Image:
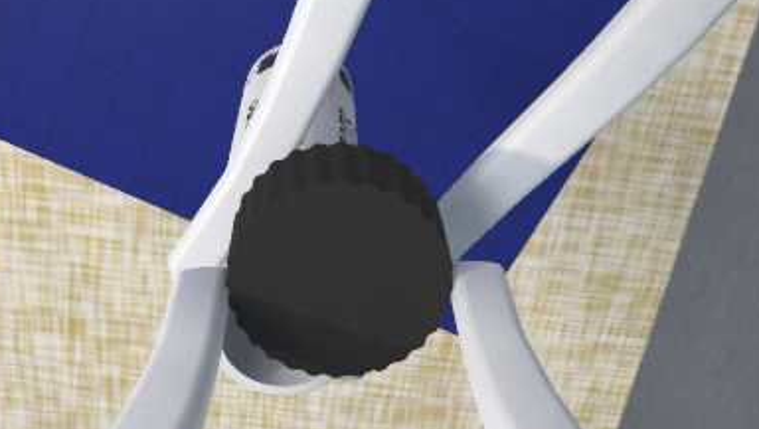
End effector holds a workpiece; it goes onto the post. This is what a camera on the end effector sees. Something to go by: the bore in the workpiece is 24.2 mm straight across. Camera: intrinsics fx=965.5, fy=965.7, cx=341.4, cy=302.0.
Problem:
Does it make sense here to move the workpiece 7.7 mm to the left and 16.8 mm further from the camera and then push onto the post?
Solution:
Yes. It's already straight, so go ahead.
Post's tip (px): (281, 335)
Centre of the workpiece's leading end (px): (338, 240)
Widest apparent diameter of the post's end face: 146 px
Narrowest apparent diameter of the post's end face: 121 px
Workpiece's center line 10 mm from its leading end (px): (339, 276)
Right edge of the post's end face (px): (354, 338)
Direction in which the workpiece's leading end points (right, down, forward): [-0.02, -0.52, 0.85]
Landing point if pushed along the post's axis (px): (338, 237)
